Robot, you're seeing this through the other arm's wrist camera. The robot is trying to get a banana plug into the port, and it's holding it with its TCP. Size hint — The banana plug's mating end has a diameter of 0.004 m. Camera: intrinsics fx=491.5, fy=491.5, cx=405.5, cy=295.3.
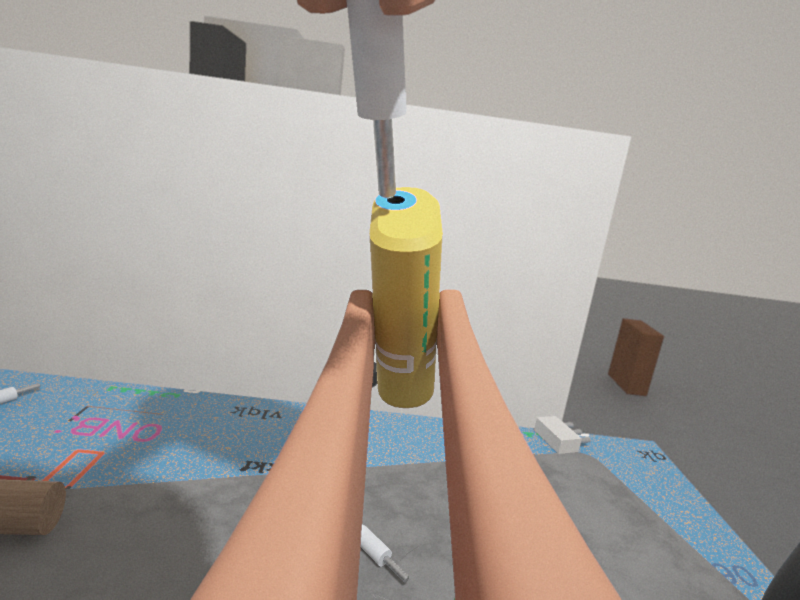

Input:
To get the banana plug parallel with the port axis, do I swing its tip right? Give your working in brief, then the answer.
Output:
Tip at (387, 195)
30 mm back along its center line: (377, 47)
If it were straight, that would be at (383, 48)
The difference has a component of 6.3 px left
At about 5.35 px/mm, that's 6.3 / 5.35 = 1.2 mm
Its tail end leans asin(1.2 / 30) = 2° that way, so its tip points right
So: No

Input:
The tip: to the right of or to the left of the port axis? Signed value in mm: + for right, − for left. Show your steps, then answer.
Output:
Tip at (387, 195), port at (395, 200)
Gap along the axis ≈ 4.1 mm
Pushed straight in, it lands at (387, 212)
Its miss has a component of 8.2 px left
Scale that way ≈ 4.28 px/mm
Offset = 8.2 / 4.28 = 1.9 mm
So: -1.9

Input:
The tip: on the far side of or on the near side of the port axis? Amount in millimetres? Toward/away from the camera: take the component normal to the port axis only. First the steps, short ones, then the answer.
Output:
Tip at (387, 195), port at (395, 200)
Gap along the axis ≈ 4.1 mm
Pushed straight in, it lands at (387, 212)
Its miss has a component of 11.8 px to the near side
Scale that way ≈ 2.06 px/mm
Offset = 11.8 / 2.06 = 5.7 mm
So: Near side, 5.7 mm

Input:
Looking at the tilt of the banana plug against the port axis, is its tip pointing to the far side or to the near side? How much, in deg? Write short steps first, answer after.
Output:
Tip at (387, 195)
30 mm back along its center line: (377, 47)
If it were straight, that would be at (383, 48)
The difference has a component of 2.1 px to the far side
At about 1.23 px/mm, that's 2.1 / 1.23 = 1.7 mm
Its tail end leans asin(1.7 / 30) = 3° that way, so its tip points to the near side
So: Near side, 3 deg

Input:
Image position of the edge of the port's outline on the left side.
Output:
(386, 200)

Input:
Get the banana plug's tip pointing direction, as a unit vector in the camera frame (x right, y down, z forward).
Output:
[0.04, 0.81, 0.58]
